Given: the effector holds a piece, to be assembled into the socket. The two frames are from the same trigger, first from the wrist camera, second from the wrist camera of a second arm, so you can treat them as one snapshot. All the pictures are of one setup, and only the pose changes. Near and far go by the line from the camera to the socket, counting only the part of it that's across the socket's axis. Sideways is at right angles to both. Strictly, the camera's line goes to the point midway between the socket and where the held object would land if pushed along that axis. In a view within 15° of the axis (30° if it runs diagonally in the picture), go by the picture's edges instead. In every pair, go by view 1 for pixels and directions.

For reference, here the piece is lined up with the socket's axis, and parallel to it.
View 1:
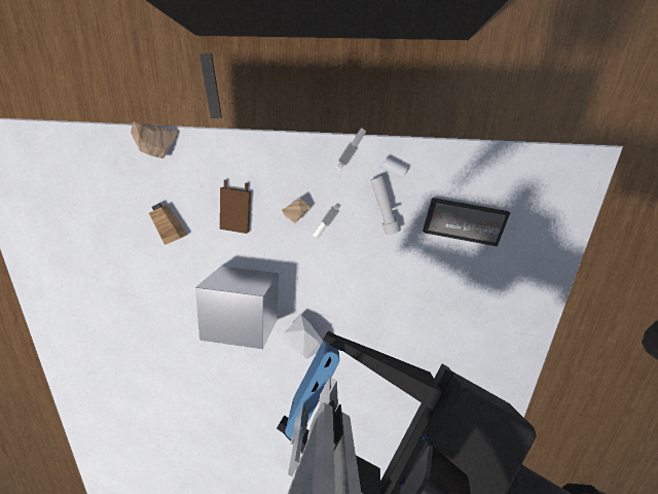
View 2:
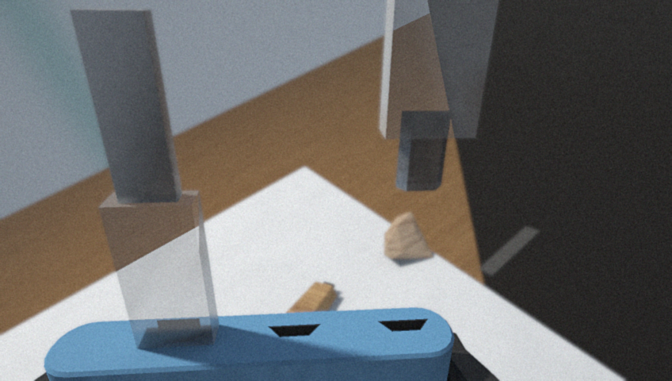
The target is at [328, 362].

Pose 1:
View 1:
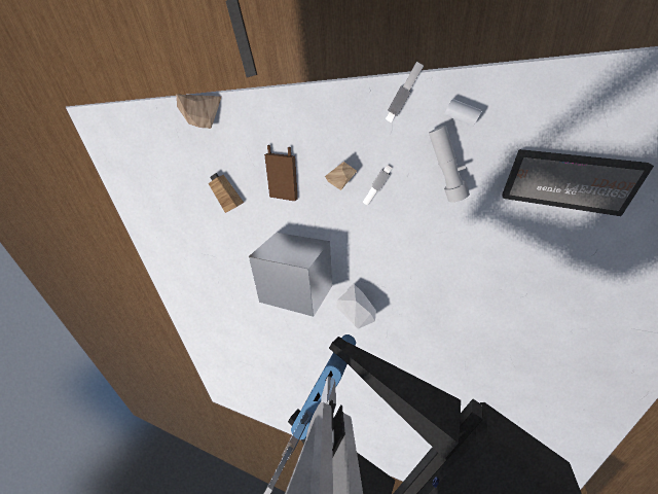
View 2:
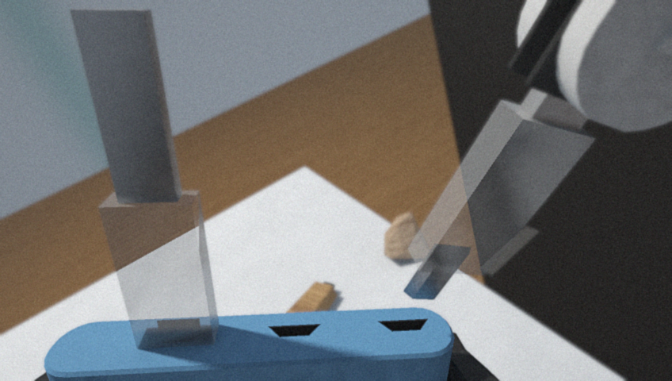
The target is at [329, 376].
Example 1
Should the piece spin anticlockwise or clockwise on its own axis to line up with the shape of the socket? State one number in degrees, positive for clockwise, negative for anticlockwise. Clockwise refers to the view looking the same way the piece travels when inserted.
11

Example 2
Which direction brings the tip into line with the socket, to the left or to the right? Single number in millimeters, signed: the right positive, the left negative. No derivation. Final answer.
0

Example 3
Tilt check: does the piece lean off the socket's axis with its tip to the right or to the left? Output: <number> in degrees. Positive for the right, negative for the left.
-12

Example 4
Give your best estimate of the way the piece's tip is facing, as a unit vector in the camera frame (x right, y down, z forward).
[0.00, 0.00, 1.00]

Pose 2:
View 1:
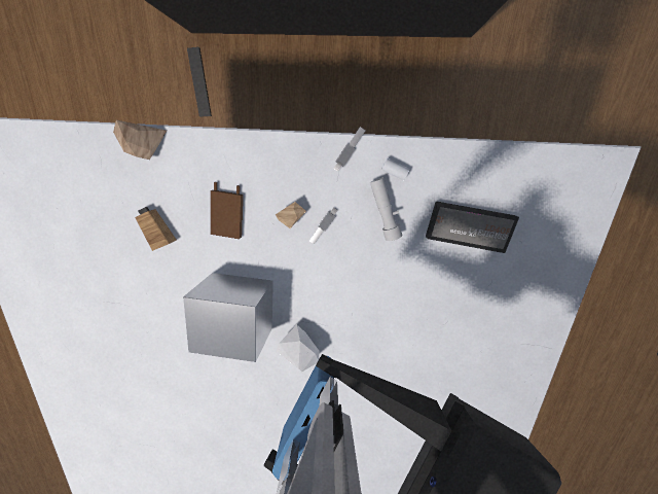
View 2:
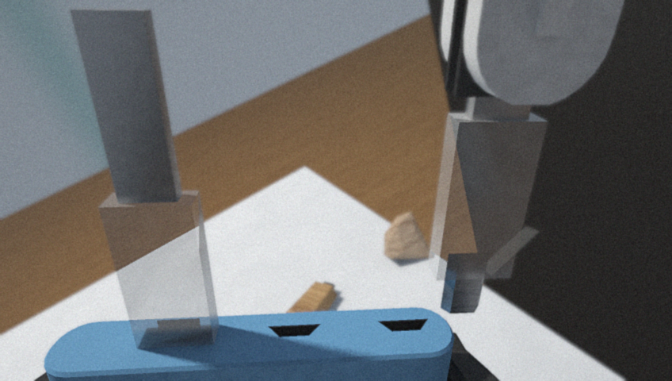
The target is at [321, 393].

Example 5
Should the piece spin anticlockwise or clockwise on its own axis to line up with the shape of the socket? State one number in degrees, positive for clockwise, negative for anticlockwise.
0

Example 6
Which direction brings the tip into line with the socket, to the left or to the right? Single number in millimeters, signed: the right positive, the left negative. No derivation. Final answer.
-4

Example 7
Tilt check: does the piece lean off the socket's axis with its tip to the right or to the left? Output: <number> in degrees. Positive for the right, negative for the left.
0

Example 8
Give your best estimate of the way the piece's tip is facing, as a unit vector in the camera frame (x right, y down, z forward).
[0.01, 0.00, 1.00]

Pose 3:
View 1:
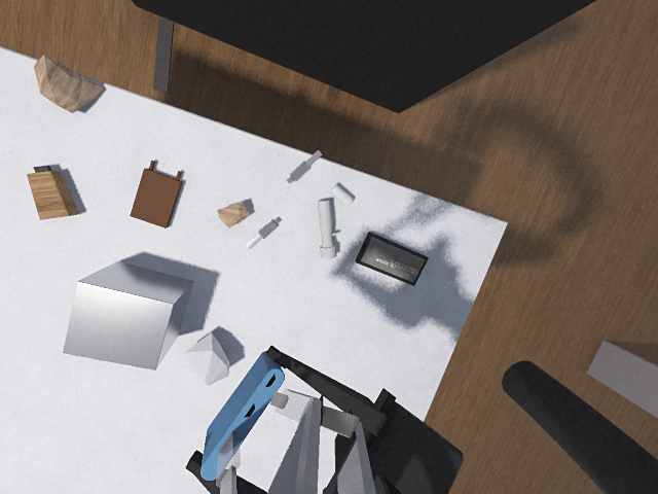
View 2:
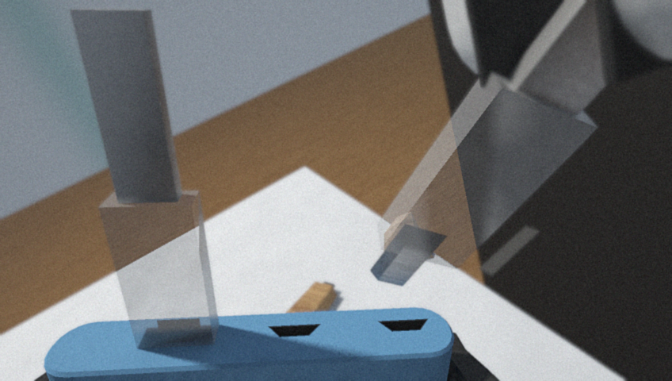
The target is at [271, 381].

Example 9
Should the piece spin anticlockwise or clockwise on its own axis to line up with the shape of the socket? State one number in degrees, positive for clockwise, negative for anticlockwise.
0

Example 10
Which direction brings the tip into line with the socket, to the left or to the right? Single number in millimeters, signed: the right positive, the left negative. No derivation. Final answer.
2

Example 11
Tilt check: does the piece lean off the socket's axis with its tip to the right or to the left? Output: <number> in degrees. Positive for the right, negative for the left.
-27

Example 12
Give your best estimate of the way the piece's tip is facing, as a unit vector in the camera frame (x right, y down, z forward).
[-0.71, 0.16, 0.69]
